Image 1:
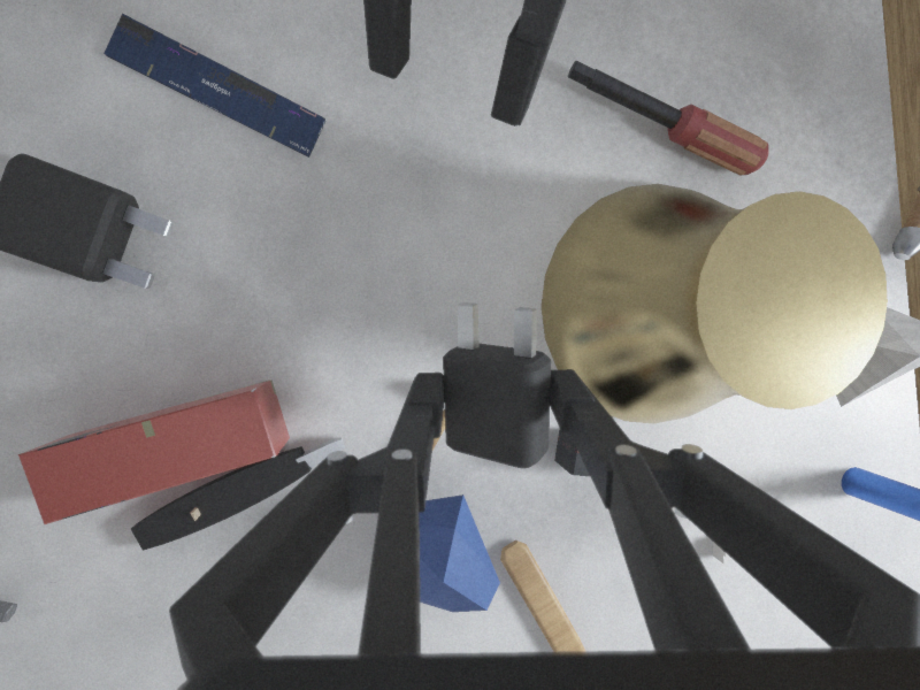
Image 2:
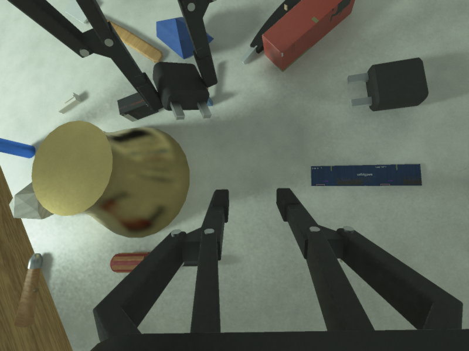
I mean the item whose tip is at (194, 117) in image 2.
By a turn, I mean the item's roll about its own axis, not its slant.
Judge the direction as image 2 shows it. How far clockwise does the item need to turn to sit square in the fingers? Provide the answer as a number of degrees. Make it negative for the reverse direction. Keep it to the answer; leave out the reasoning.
-30
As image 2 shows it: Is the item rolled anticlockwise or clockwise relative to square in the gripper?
Clockwise
